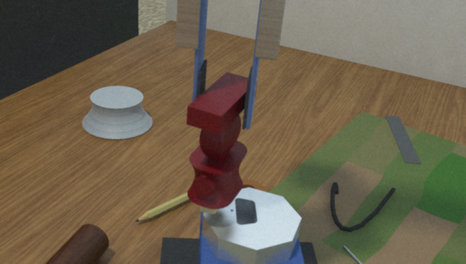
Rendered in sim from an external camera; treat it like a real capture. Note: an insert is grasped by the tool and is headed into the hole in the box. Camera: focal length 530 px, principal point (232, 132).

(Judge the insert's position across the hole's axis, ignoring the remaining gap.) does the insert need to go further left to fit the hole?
no
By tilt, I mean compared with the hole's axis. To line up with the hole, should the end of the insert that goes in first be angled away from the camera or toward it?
toward
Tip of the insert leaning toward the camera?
No
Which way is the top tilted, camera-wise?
Toward the camera.
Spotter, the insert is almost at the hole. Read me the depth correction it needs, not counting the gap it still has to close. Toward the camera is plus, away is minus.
-4 mm
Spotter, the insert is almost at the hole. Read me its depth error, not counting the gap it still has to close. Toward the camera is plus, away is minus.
+4 mm
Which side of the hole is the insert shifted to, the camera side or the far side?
The camera side, 4 mm.
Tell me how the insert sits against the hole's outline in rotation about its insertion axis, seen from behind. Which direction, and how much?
Clockwise, 26.3 degrees
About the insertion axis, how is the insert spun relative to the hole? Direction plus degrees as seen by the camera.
CW 26.3°
